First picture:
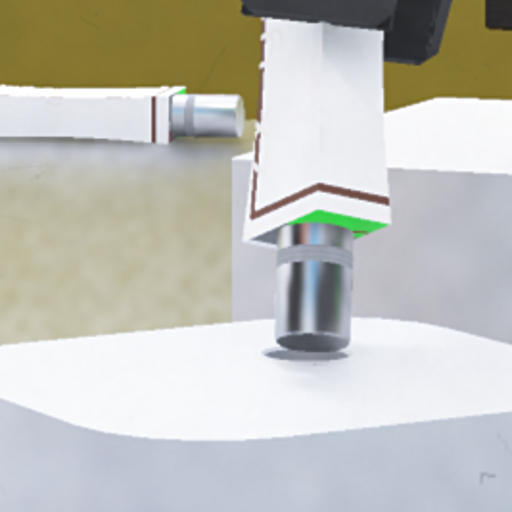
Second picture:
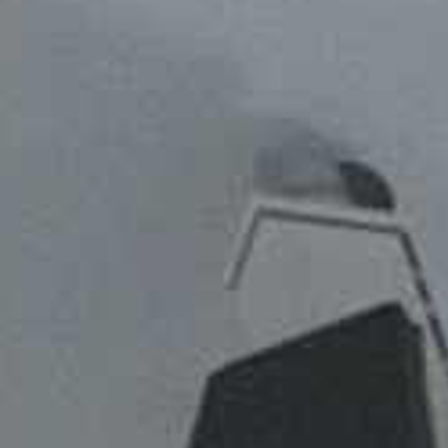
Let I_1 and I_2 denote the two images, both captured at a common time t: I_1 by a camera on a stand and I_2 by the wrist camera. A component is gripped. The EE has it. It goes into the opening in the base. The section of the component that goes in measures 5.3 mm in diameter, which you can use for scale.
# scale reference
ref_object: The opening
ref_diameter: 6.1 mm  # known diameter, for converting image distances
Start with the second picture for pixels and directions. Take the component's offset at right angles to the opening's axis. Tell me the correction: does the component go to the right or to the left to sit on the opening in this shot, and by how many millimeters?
To the right, 3.8 millimeters
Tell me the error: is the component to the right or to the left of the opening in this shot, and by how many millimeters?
To the left, 3.8 millimeters
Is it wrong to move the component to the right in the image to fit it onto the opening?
No
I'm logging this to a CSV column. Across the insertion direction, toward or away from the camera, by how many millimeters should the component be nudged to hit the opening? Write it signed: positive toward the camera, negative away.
-1.9
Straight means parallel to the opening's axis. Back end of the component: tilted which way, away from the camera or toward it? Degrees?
Away from the camera, 15°
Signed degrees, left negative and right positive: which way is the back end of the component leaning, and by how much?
+20°
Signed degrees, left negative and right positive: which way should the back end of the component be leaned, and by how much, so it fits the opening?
-20°
